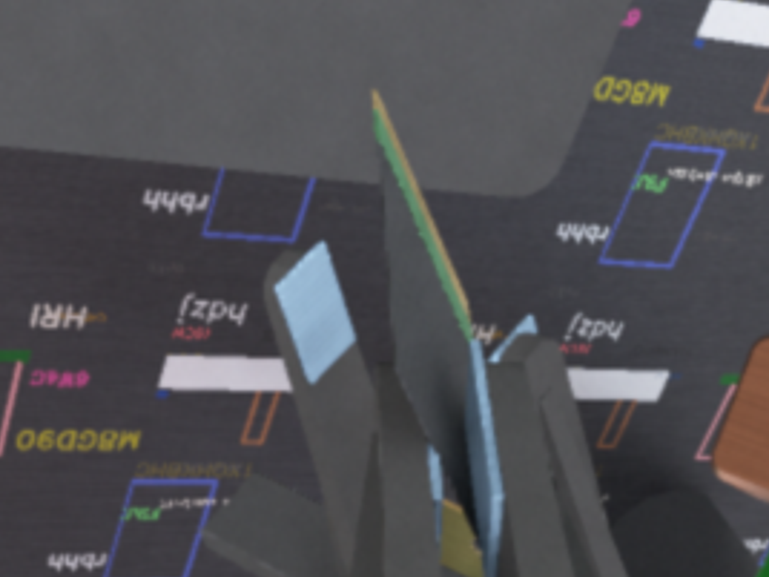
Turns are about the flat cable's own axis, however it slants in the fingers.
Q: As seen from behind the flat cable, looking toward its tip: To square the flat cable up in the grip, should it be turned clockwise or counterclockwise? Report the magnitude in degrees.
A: 21 degrees clockwise
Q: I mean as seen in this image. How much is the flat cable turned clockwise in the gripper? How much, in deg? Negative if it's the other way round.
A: -21
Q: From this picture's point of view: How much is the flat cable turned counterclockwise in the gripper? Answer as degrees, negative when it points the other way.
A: 21
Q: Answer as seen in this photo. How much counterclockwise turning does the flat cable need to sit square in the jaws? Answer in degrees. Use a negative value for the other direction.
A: -21
